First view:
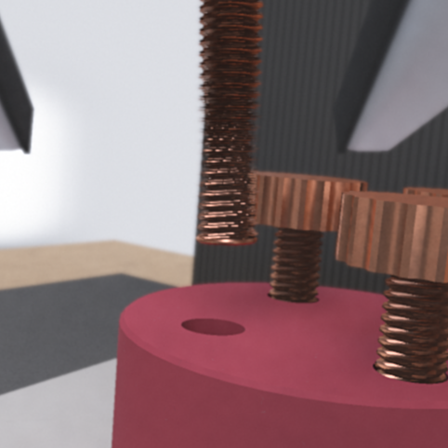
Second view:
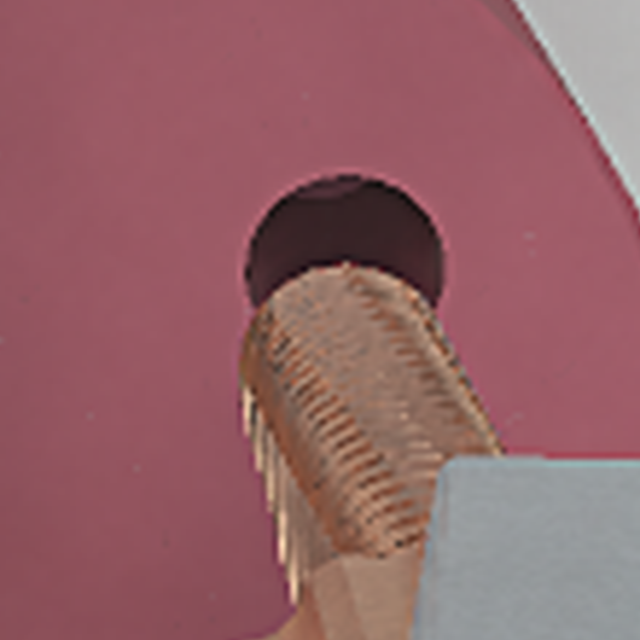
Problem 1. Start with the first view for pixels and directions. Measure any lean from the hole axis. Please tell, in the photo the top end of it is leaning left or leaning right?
left
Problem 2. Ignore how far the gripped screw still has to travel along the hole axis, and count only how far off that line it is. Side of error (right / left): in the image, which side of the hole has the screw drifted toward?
Right
